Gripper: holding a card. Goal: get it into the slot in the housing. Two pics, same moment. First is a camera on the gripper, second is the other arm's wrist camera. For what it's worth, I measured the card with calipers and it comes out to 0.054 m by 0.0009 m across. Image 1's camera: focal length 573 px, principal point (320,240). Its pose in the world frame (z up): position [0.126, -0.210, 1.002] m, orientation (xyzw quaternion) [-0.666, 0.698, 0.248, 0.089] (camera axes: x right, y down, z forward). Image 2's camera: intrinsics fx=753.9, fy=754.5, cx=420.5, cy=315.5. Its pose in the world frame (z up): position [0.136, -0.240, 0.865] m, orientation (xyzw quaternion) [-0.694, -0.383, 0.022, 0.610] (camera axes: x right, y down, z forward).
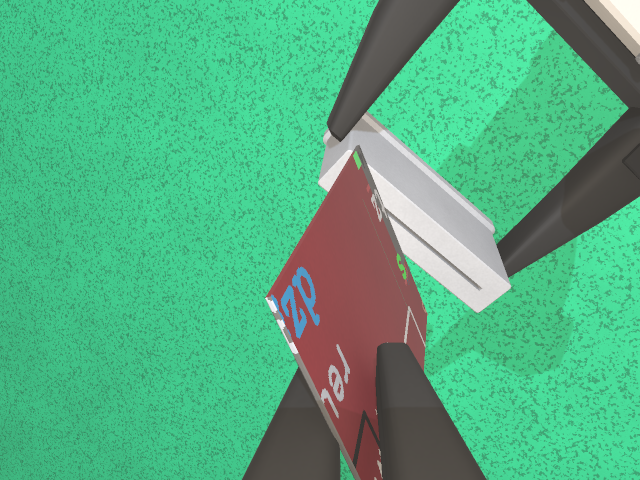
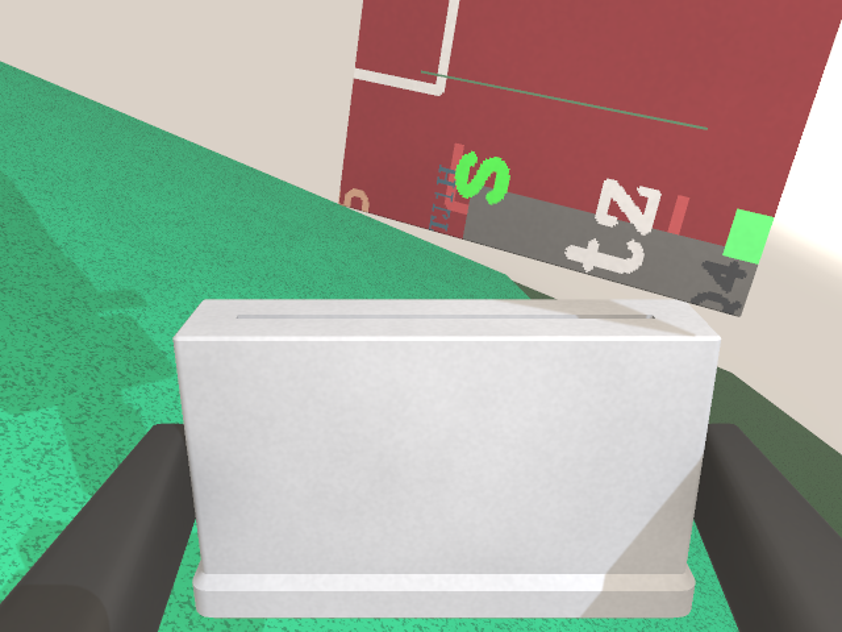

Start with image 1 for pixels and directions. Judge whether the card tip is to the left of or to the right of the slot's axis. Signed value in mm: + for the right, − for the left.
-6.9

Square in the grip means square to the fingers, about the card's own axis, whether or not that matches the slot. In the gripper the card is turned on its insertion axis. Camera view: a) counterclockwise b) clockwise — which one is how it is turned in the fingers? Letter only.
a

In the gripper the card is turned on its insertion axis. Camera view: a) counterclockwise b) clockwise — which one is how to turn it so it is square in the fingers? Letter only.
b

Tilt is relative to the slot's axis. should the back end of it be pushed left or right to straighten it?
right

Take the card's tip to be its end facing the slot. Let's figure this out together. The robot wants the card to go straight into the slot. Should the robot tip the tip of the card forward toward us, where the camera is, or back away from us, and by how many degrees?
Forward toward us, 7 degrees.

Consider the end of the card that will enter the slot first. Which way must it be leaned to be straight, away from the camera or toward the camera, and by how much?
Toward the camera, 7°

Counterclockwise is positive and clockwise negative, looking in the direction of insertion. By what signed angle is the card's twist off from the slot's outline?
-25°

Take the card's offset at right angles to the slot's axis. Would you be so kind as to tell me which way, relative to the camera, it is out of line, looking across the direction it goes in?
Toward the camera

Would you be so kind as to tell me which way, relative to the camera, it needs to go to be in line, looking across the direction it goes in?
Away from the camera
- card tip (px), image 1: (393,233)
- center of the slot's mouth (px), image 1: (418,237)
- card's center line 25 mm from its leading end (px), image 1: (384,272)
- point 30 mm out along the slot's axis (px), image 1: (425,295)
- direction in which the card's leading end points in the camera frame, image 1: [0.20, -0.39, 0.90]
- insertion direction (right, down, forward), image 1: [0.09, -0.49, 0.87]
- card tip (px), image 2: (520,255)
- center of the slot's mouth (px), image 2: (445,316)
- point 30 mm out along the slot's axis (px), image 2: (448,75)
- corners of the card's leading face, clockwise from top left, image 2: (346,207), (349,206), (728,312), (727,314)
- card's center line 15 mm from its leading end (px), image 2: (546,137)
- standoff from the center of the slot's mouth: 8.1 mm
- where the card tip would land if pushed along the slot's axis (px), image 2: (517,314)
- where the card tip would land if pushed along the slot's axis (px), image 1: (392,220)

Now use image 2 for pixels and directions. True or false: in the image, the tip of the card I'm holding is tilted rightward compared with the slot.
False

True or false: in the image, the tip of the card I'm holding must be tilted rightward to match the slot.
True

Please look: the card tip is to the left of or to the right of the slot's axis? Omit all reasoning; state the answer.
right
